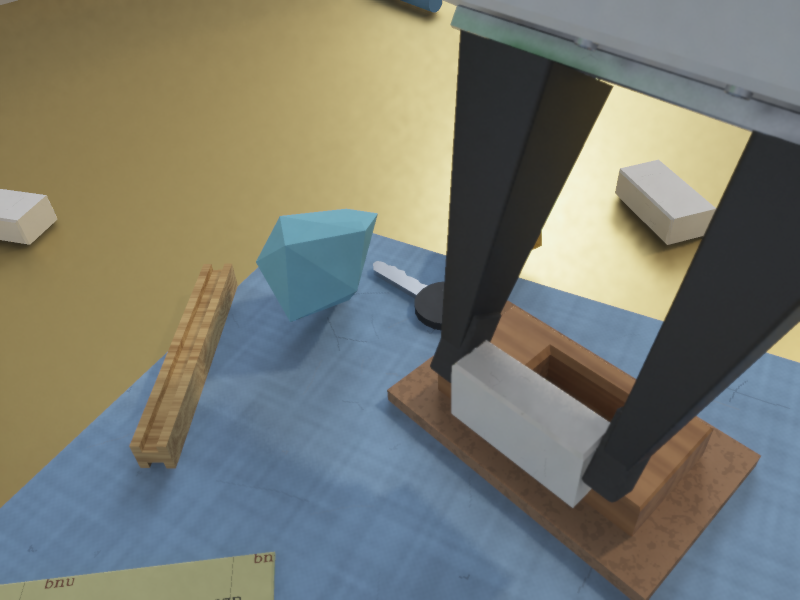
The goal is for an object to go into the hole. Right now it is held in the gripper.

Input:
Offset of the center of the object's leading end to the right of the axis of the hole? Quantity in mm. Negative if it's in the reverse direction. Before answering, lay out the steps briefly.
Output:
Bottom at [524, 444], hole at [592, 399]
Gap along the axis ≈ 8.4 mm
Pushed straight in, it lands at [522, 462]
Its miss has a component of 58.5 px to the left
Scale that way ≈ 3.55 px/mm
Offset = 58.5 / 3.55 = 16.5 mm
Answer: -16.5

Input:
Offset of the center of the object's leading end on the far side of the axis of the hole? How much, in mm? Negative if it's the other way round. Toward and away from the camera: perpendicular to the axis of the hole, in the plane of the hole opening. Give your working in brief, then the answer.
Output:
Bottom at [524, 444], hole at [592, 399]
Gap along the axis ≈ 8.4 mm
Pushed straight in, it lands at [522, 462]
Its miss has a component of 76.8 px nearer to the camera
Scale that way ≈ 2.74 px/mm
Offset = 76.8 / 2.74 = 28.0 mm
Answer: -28.0

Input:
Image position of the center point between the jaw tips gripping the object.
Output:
[523, 424]

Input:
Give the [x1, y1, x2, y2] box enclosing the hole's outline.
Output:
[522, 350, 669, 455]

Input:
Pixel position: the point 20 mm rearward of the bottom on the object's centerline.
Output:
[530, 397]

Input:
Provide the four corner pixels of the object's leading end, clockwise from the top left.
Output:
[456, 415], [483, 392], [599, 476], [571, 505]

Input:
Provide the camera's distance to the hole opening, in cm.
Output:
21.9 cm

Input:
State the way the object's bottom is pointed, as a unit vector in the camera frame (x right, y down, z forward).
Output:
[0.04, 0.74, 0.67]

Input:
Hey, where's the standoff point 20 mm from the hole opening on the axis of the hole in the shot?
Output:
[602, 353]

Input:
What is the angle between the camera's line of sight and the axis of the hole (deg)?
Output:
41°

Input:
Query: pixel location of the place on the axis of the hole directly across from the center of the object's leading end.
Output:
[596, 380]
